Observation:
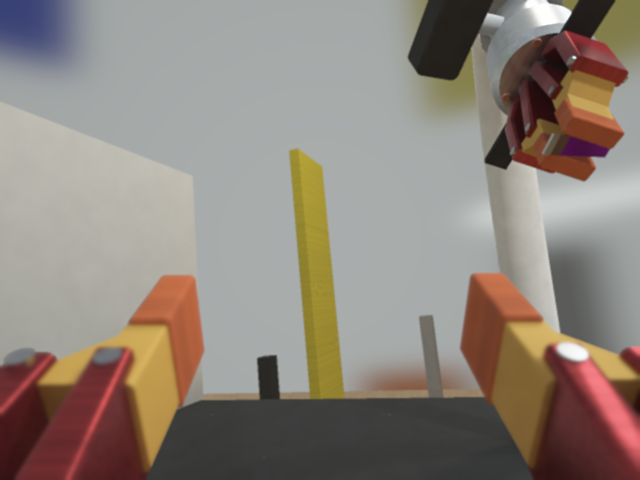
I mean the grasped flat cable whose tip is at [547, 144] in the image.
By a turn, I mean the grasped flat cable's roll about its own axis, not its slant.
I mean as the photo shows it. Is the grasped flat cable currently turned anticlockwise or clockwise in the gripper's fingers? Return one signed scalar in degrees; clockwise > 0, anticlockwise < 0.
-9

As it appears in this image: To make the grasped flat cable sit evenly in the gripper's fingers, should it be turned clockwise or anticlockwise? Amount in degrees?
9° clockwise
